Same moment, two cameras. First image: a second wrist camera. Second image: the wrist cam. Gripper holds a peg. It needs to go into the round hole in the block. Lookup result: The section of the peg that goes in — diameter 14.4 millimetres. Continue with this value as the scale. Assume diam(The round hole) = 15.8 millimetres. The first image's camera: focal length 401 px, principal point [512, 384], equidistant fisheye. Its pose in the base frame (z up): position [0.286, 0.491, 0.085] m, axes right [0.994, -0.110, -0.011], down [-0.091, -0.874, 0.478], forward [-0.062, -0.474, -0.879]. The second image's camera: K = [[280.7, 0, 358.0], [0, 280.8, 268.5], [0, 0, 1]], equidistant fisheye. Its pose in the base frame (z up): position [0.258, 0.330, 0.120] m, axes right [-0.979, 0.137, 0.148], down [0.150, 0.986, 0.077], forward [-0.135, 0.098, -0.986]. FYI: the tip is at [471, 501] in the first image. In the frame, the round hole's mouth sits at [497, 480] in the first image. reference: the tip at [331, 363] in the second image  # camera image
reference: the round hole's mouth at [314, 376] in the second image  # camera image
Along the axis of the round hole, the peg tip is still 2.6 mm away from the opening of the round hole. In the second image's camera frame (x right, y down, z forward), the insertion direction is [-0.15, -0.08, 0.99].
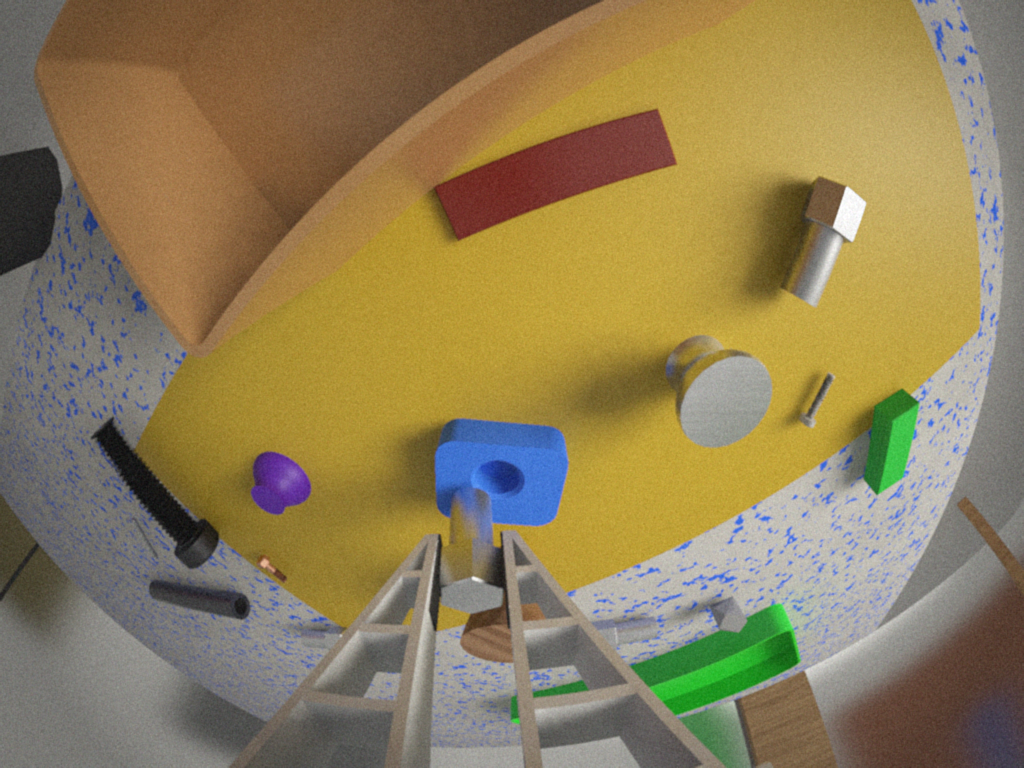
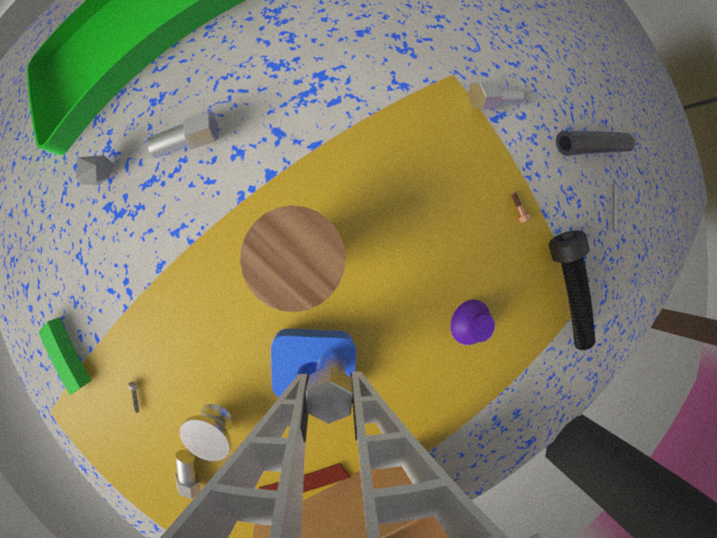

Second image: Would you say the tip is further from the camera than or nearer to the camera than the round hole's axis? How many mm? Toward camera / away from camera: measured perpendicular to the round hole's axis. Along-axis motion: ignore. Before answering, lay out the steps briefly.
The second image: tip at [331, 363], round hole at [314, 376]
The first image: tip at [471, 501], round hole at [497, 480]
Let g be the gap along the axis, d the offset away from the second image's camera, and s the offset to the right in the second image
s ≈ 9.6 mm
In the second image it looks -6.8 mm out along the axis: 0.44 g + 0.9 d - 0.06 s = -6.8
In the first image it looks 8.2 mm out along the axis: 0.67 g - 0.74 d + 0.04 s = 8.2
Solving: g = 2.6 mm, d = -8.2 mm
=> 8.2 mm nearer
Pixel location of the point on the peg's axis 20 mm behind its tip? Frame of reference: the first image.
[471, 544]
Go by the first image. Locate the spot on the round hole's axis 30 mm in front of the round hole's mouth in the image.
[493, 548]
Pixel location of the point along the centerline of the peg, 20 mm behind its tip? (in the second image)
[330, 380]
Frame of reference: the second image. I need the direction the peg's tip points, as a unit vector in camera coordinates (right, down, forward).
[-0.06, -0.08, 0.99]
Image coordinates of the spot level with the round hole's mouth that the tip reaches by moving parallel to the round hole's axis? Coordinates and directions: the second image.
[331, 361]
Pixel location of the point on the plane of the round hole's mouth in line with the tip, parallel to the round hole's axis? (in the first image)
[471, 496]
